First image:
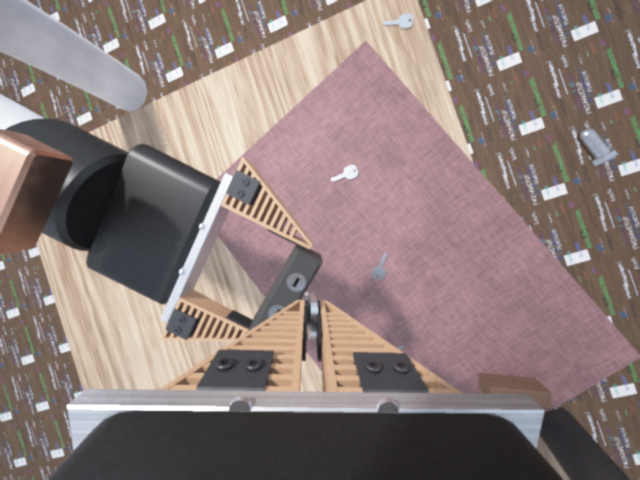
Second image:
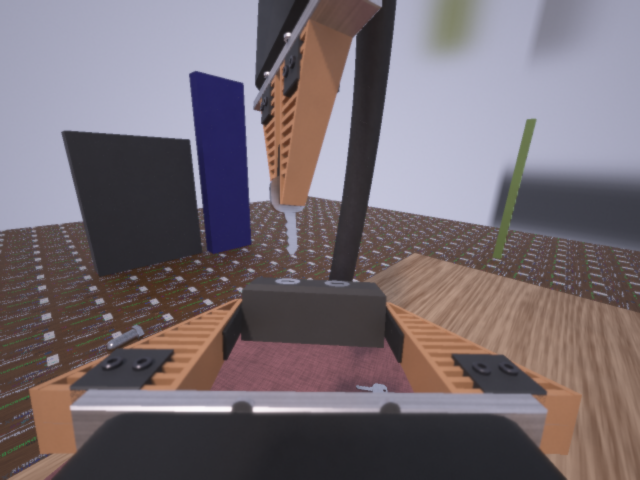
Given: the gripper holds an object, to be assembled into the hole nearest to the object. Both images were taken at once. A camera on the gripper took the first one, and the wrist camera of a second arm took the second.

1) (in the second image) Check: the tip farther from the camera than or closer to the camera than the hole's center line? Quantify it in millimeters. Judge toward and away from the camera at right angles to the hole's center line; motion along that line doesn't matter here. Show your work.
The second image: tip at [291, 254], hole at [287, 281]
The first image: tip at [305, 295], hole at [296, 282]
Let g be the gap along the axis, d the offset away from the second image's camera, and s the offset to the right in the second image
s ≈ 1.3 mm
In the second image it looks 13.9 mm out along the axis: 0.98 g + 0.22 d = 13.9
In the first image it looks 6.6 mm across the axis (right is positive): 0.96 d - 0.27 s = 6.6
Solving: g = 12.6 mm, d = 7.2 mm
=> farther, 7.2 mm
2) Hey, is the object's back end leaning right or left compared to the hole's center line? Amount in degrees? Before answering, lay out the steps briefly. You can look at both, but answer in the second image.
Tip at [291, 254]
20 mm back along its center line: [289, 216]
If it were straight, that would be at [292, 216]
The difference has a component of 3.5 px left
At about 1.93 px/mm, that's 3.5 / 1.93 = 1.8 mm
Its back end leans asin(1.8 / 20) = 5° that way, so its tip points right
=> left, 5 deg
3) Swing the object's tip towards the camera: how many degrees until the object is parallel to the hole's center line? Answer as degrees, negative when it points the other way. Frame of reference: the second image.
-3
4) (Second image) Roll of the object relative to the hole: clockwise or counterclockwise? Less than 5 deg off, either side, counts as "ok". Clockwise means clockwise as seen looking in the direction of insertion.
counterclockwise
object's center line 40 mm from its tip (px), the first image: [313, 322]
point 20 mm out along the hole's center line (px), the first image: [295, 293]
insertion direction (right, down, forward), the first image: [-0.05, -0.16, 0.99]
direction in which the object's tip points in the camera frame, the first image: [-0.14, -0.10, 0.98]
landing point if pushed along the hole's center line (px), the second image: [290, 278]
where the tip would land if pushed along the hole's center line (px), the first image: [305, 288]
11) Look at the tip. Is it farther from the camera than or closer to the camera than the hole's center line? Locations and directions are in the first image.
farther
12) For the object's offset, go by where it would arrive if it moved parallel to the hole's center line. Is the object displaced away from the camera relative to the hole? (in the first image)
Yes
